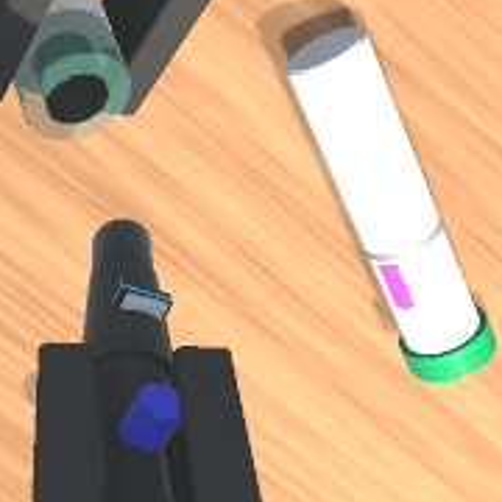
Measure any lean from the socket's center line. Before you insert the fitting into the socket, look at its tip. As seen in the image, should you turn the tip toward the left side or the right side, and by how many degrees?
The left side, 9.6 degrees
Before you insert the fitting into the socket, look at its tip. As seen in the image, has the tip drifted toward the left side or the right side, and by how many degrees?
The right side, 9.6 degrees
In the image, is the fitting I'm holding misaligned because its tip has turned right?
Yes
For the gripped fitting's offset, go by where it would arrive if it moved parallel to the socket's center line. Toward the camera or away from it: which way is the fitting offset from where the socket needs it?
Away
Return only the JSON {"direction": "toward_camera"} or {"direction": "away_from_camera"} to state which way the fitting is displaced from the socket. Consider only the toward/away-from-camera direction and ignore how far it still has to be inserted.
{"direction": "away_from_camera"}
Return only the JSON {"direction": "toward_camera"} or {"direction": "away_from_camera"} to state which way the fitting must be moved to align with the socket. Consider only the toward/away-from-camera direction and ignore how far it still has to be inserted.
{"direction": "toward_camera"}
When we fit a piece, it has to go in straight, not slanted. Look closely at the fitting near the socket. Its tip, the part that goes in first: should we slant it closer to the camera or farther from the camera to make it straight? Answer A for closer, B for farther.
A
